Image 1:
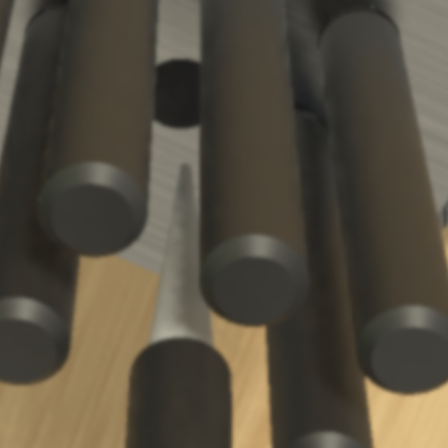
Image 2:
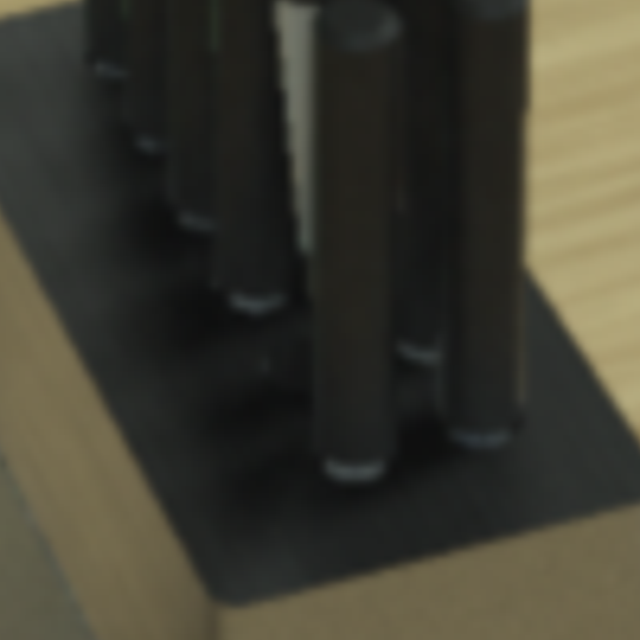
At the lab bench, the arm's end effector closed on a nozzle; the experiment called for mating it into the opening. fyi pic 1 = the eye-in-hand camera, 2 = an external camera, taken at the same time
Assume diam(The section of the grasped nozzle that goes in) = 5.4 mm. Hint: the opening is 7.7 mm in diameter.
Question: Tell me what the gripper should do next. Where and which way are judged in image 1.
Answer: It's lined up and straight, so guide it straight in.
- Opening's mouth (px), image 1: (180, 94)
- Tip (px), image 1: (185, 168)
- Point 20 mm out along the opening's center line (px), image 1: (178, 204)
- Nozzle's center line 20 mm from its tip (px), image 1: (182, 297)
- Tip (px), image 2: (308, 249)
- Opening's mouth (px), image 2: (304, 364)
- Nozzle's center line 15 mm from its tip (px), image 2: (308, 119)
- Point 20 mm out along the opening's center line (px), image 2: (304, 194)
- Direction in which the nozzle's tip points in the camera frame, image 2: [0.04, 0.84, 0.55]
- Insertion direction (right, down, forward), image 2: [0.04, 0.84, 0.55]
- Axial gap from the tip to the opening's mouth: 14 mm
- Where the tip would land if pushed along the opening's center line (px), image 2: (309, 367)
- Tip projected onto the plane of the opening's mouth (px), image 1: (187, 94)
